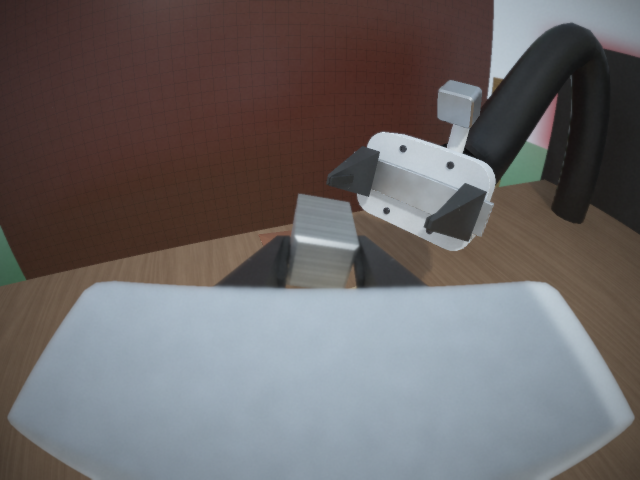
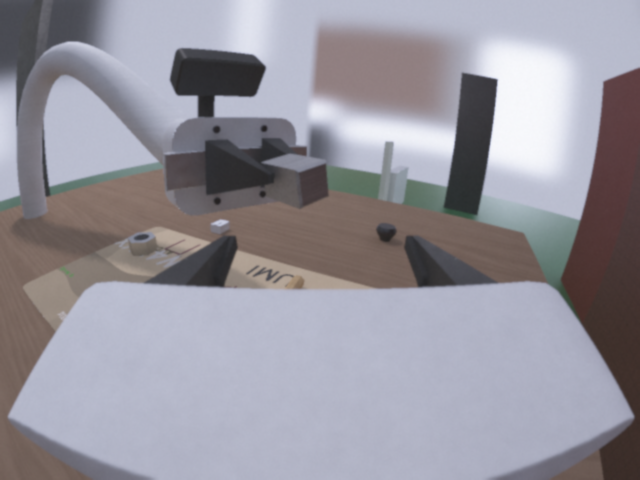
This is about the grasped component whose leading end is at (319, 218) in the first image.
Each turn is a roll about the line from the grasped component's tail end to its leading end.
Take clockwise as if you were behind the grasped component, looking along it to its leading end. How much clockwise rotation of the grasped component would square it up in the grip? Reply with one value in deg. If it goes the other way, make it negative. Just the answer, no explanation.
-11
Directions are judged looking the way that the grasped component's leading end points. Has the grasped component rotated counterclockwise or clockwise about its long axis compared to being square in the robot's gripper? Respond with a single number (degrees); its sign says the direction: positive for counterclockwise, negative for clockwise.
-11
